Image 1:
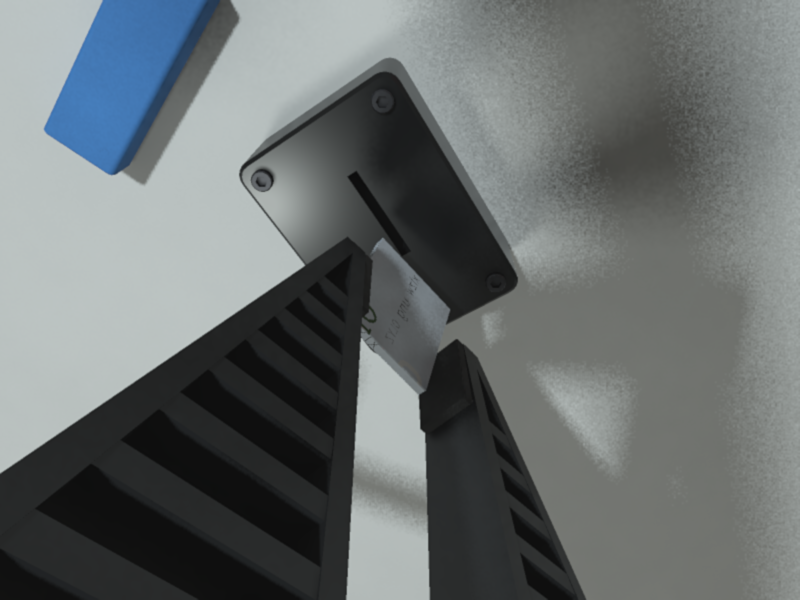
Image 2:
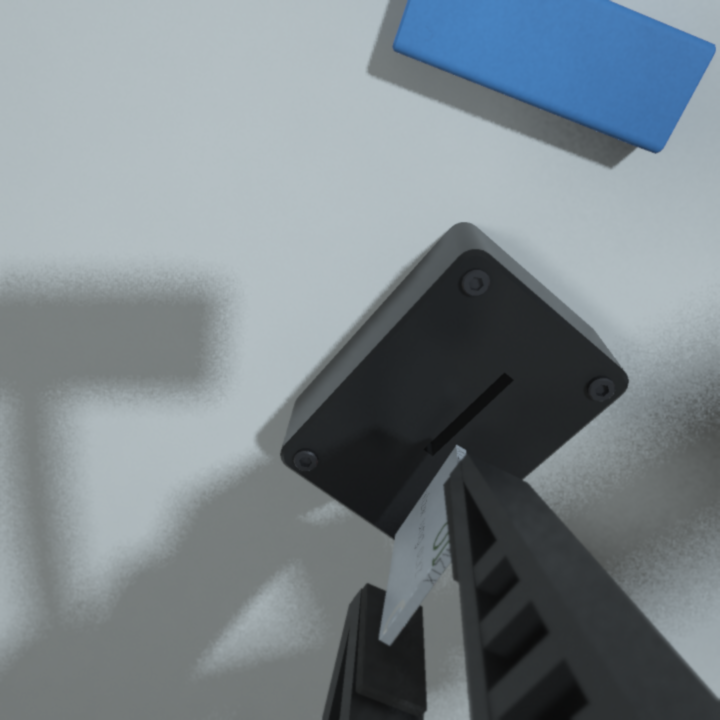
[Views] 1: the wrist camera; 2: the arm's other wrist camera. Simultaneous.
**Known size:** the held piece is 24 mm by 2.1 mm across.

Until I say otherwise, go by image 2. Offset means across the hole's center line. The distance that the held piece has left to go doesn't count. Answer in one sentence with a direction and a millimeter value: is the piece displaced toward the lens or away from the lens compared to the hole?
It is displaced 10.3 mm away from the lens.
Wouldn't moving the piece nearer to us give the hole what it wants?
Yes
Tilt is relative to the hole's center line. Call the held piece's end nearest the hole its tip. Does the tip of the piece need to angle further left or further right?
Further left
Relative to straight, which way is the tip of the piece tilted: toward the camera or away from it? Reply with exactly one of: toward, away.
away
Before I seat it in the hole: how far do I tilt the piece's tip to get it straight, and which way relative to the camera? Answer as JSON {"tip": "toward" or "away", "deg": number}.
{"tip": "toward", "deg": 10}
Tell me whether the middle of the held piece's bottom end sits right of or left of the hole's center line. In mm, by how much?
left, 9.8 mm
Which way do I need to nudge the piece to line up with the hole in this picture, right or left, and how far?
Right, 9.8 mm
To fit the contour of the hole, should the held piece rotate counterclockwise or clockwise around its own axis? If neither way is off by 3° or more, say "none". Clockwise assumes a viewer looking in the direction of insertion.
clockwise
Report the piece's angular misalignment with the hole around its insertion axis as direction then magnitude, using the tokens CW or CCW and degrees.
CCW 11
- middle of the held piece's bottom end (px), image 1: (414, 276)
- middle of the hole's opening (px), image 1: (380, 215)
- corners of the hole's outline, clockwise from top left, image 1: (346, 176), (356, 170), (411, 251), (402, 256)
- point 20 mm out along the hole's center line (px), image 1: (373, 248)
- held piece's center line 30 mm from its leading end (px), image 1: (383, 347)
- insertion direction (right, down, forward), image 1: [0.04, -0.50, 0.87]
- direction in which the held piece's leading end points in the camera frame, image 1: [0.23, -0.51, 0.83]
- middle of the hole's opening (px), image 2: (467, 415)
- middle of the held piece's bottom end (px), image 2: (429, 493)
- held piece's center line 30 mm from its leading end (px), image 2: (423, 582)
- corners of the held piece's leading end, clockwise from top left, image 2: (456, 444), (465, 449), (404, 539), (395, 534)
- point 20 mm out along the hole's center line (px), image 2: (478, 471)
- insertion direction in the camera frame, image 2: [0.05, -0.43, 0.90]
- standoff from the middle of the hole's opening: 11.2 mm
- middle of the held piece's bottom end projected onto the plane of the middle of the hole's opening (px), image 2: (427, 461)
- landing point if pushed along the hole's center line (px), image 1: (415, 256)
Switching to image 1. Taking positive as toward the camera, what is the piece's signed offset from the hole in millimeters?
-10.3 mm
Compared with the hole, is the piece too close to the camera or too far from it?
Too far
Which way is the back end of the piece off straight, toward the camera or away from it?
Away from the camera, by 3°.
